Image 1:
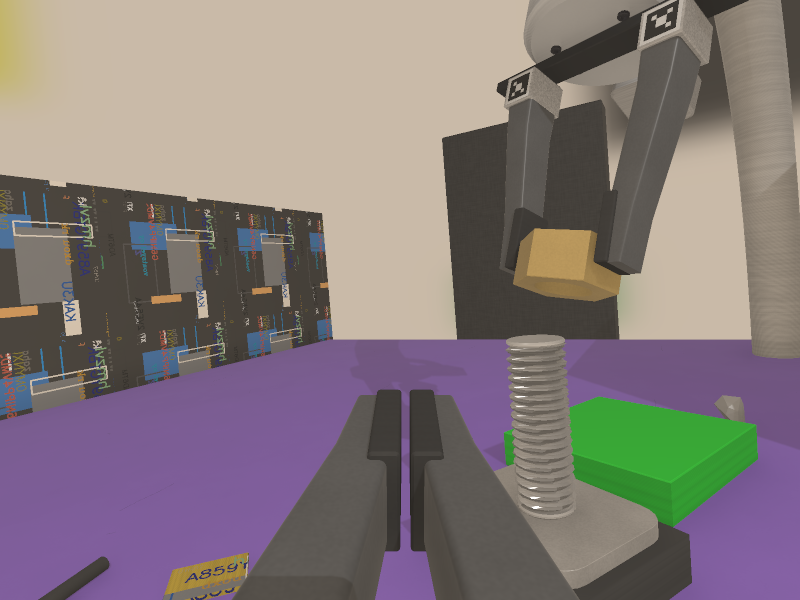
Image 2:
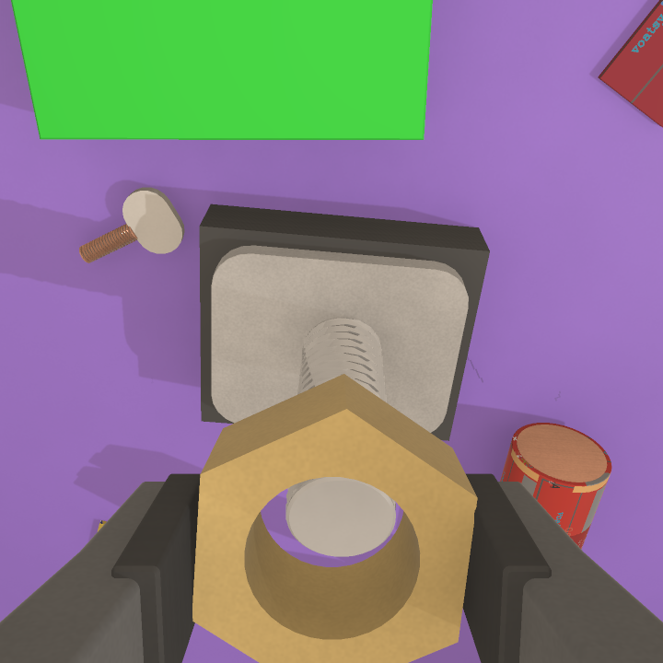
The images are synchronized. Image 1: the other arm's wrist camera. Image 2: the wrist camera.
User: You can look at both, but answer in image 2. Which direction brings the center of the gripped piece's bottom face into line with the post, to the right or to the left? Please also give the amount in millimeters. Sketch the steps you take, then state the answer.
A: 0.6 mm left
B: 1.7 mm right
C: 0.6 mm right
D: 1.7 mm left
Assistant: Leading end at (332, 499), post at (341, 520)
Gap along the axis ≈ 18.2 mm
Pushed straight on, it lands at (333, 433)
Its miss has a component of 8.6 px to the left
Scale that way ≈ 4.97 px/mm
Offset = 8.6 / 4.97 = 1.7 mm
=> B
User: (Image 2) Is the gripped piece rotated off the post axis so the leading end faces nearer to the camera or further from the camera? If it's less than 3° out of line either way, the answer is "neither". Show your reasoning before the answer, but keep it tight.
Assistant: Leading end at (332, 499)
20 mm back along its center line: (332, 558)
If it were straight, that would be at (329, 597)
The difference has a component of 32.1 px nearer to the camera
At about 4.85 px/mm, that's 32.1 / 4.85 = 6.6 mm
Its tail end leans asin(6.6 / 20) = 19° that way, so its leading end points further from the camera
=> Further
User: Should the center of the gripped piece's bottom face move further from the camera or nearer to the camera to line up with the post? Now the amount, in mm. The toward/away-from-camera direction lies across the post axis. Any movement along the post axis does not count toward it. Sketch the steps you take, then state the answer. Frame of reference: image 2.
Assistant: Image 2: leading end at (332, 499), post at (341, 520)
Image 1: leading end at (562, 289), post at (534, 338)
Let g be the gap along the axis, d the offset away from image 2's camera, and s the offset to the right in image 2
s ≈ -1.7 mm
In image 2 it looks -3.3 mm out along the axis: 0.7 g + 0.71 d + 0.01 s = -3.3
In image 1 it looks 20.7 mm out along the axis: 0.99 g - 0.12 d - 0.1 s = 20.7
Solving: g = 18.0 mm, d = -22.4 mm
=> Further, 22.4 mm
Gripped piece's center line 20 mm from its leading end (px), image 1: (569, 245)
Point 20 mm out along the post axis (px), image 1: (531, 289)
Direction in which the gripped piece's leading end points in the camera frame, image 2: [0.00, -0.18, 0.98]
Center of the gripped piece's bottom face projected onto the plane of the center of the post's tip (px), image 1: (565, 330)
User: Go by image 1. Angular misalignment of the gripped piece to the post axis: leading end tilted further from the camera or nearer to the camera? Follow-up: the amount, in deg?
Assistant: Nearer, 15°
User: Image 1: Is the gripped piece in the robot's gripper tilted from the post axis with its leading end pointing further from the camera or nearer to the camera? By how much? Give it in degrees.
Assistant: Nearer, 15°
